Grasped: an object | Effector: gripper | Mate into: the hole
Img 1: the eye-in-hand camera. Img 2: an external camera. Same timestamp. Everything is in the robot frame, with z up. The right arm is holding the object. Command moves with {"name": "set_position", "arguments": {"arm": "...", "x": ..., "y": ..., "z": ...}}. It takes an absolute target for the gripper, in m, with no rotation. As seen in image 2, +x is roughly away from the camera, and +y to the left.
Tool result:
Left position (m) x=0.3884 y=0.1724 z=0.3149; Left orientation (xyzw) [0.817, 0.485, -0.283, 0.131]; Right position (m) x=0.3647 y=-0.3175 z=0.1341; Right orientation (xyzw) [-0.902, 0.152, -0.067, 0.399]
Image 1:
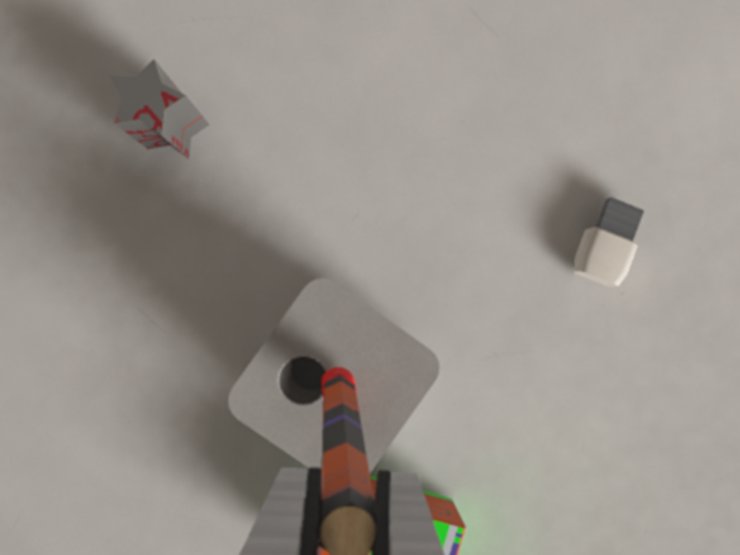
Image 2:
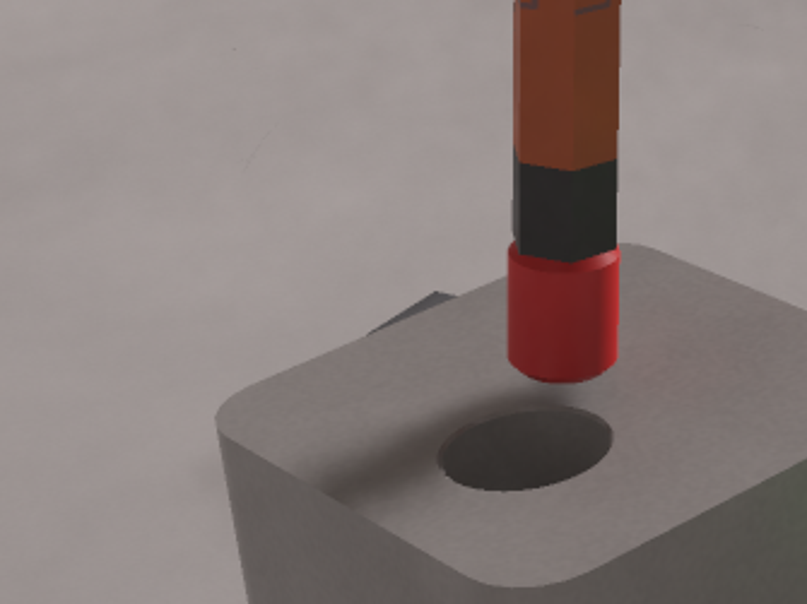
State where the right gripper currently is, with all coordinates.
x=0.3647 y=-0.3175 z=0.1341

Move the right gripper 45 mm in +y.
{"name": "set_position", "arguments": {"arm": "right", "x": 0.3647, "y": -0.2725, "z": 0.1341}}
